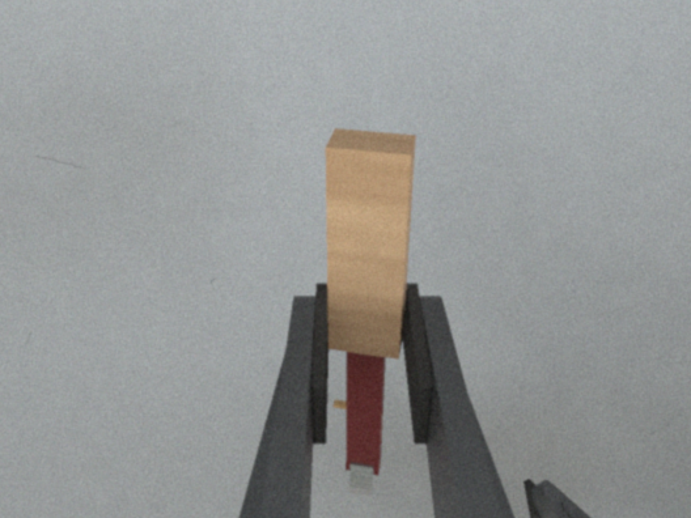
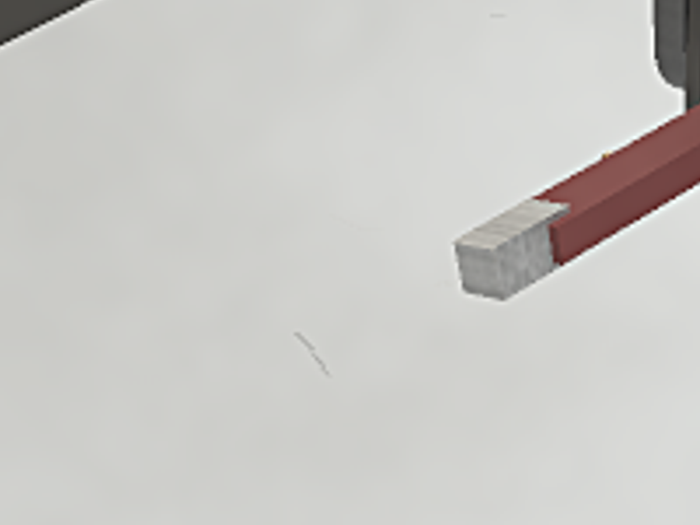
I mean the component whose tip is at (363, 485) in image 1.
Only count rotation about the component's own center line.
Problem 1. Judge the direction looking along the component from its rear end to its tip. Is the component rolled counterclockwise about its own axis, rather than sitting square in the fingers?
No

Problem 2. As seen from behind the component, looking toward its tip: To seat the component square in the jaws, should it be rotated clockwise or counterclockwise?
Counterclockwise
